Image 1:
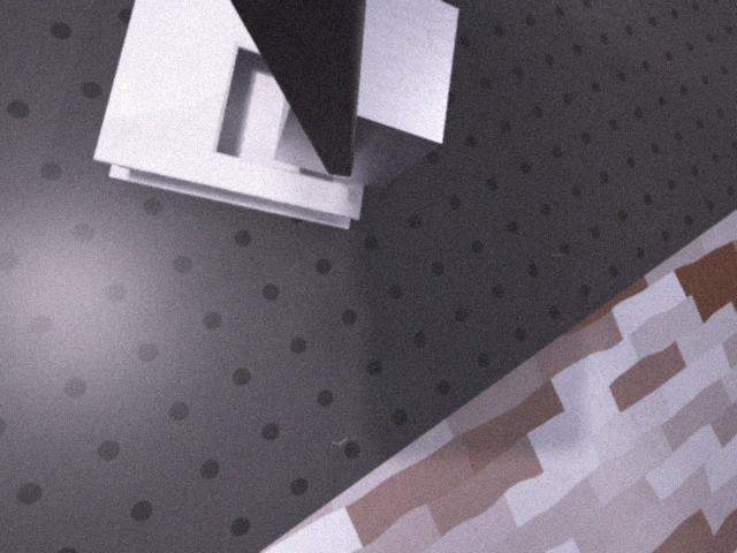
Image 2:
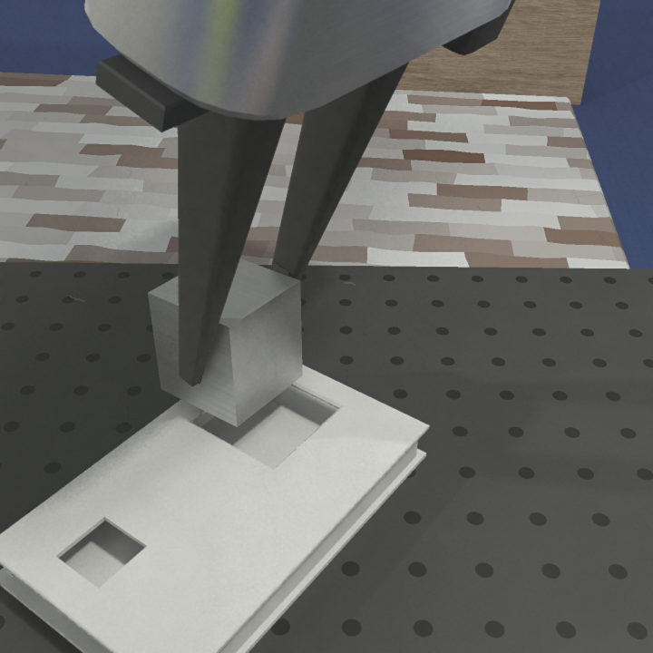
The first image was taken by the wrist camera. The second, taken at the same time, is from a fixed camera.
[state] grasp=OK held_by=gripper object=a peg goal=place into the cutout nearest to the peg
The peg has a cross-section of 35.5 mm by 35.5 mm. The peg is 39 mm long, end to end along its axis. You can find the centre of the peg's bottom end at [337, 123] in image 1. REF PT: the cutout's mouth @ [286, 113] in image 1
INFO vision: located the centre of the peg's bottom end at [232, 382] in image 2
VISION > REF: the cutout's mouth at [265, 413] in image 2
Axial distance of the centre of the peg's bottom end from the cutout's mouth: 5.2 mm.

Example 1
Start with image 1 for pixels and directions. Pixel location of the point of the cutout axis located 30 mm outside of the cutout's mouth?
[299, 52]
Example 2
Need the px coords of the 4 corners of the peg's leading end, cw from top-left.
[292, 53], [394, 90], [380, 189], [273, 160]
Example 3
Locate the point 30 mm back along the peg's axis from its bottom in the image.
[369, 70]
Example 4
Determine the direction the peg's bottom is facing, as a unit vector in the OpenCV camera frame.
[-0.34, 0.07, 0.94]
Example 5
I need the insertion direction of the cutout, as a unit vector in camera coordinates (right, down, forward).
[-0.31, 0.11, 0.95]
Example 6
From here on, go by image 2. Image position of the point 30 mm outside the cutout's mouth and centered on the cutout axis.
[262, 345]
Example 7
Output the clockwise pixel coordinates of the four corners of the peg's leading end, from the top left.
[160, 388], [228, 343], [302, 375], [237, 427]
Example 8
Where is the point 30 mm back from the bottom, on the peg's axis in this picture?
[226, 310]
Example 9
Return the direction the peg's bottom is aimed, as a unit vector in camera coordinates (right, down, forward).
[0.00, 0.84, 0.54]
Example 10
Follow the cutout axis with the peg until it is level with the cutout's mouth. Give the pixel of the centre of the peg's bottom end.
[233, 393]
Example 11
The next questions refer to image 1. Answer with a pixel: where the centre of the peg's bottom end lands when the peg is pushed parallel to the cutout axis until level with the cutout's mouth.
[334, 130]
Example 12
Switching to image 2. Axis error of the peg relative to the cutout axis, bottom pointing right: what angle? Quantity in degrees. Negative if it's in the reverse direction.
0
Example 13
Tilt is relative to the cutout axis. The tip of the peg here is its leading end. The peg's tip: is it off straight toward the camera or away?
Toward, by 4°.
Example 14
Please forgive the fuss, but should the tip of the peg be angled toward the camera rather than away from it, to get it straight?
No
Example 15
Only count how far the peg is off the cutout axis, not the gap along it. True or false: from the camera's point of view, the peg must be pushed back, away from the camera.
False
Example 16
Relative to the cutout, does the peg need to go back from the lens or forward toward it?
Forward toward the lens, 12 mm.
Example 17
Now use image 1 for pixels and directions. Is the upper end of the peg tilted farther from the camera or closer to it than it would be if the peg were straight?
closer
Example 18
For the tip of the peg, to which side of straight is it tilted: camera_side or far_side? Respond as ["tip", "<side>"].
["tip", "far_side"]
